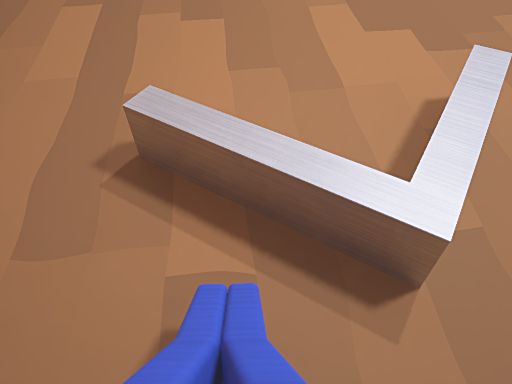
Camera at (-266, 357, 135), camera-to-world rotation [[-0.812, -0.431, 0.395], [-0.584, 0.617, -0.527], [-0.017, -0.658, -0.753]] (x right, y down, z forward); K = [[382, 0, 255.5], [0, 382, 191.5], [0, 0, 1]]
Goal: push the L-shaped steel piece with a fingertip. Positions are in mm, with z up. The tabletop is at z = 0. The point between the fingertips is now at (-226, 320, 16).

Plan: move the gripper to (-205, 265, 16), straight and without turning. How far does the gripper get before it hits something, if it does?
About 43 mm

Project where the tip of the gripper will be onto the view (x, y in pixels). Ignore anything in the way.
(270, 180)

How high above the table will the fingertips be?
16 mm
